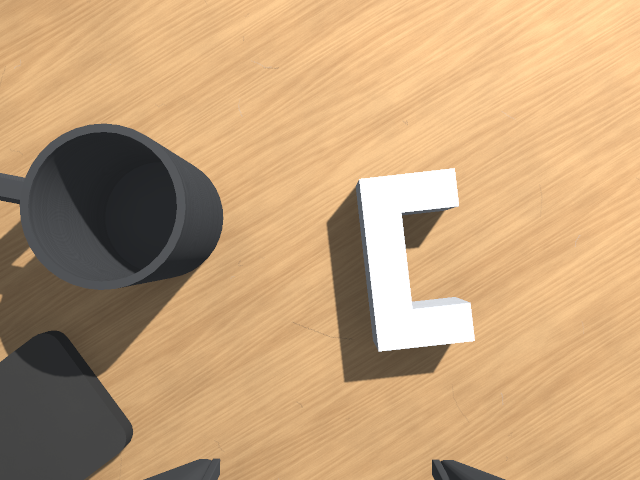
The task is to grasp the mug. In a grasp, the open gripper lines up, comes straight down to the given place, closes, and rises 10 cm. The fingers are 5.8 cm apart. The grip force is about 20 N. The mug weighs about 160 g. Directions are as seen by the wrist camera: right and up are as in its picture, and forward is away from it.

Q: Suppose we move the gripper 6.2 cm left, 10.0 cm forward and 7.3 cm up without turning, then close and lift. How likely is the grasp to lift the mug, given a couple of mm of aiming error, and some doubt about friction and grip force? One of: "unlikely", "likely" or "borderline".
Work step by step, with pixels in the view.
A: Open fingertips: (132, 216) and (253, 216)
Their height above the table: 4.3 cm
Way in: clear.
The fingers overlap it by 3.3 cm from their tips.
Width at the pads: 0.2 cm
Once gripped, the pads press on it head-on.
Weight: about 160 g
Center of mass: (128, 211), 3.9 cm horizontally from the middle of where it's gripped
The pads can hold that.
Answer: likely

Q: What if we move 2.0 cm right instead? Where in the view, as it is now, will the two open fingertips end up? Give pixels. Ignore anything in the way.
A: (294, 466) and (505, 466)
